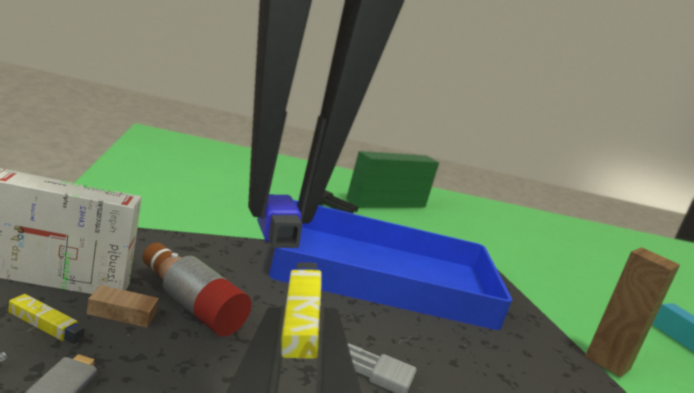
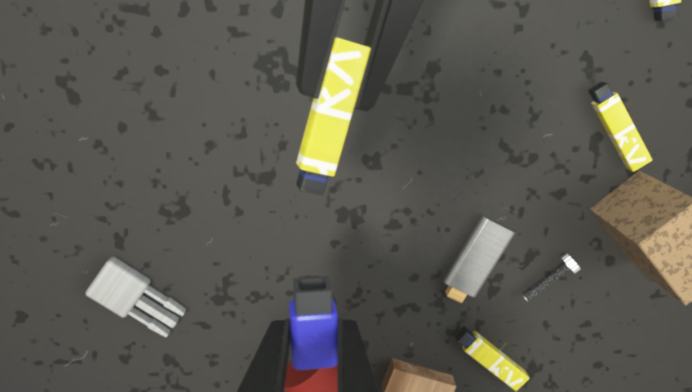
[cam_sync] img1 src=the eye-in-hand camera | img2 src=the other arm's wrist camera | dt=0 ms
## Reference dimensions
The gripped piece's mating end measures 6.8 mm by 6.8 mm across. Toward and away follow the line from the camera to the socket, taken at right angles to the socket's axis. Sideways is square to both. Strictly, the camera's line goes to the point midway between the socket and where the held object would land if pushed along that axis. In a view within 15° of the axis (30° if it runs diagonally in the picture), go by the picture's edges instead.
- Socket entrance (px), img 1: [287, 235]
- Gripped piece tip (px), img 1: [306, 271]
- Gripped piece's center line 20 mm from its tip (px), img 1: [303, 304]
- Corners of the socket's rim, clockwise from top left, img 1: [278, 226], [298, 226], [295, 244], [275, 244]
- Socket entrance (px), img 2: [312, 284]
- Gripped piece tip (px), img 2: [309, 190]
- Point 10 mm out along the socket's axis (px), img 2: [311, 251]
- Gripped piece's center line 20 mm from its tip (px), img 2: [329, 119]
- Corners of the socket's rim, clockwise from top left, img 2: [297, 279], [324, 278], [326, 289], [299, 290]
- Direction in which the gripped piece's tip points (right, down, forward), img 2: [-0.27, 0.94, 0.22]
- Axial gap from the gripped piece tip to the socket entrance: 28.6 mm
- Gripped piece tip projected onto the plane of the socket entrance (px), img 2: [312, 286]
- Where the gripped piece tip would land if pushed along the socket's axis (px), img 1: [287, 232]
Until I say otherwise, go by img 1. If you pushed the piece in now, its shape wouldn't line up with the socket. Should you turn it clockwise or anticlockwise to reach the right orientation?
Turn it clockwise.
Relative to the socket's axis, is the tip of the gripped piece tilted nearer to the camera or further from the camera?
Further
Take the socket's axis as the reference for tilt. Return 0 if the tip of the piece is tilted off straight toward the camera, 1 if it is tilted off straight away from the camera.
1
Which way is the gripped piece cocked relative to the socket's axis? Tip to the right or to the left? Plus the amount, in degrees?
Right, 15 deg
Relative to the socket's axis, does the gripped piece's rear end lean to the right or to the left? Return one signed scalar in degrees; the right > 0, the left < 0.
-15
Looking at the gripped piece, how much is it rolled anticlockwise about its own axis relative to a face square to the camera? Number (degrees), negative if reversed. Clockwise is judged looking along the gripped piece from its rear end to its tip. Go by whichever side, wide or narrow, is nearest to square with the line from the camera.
5
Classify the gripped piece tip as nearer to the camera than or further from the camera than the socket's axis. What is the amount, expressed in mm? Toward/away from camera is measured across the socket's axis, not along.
Nearer, 1.2 mm
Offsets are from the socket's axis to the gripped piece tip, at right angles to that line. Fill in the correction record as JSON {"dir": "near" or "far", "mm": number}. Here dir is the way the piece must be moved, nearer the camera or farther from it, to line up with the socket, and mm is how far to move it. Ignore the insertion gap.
{"dir": "far", "mm": 1.2}
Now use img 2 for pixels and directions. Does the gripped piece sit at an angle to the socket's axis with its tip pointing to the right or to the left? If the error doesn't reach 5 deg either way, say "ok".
Left
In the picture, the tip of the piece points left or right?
left
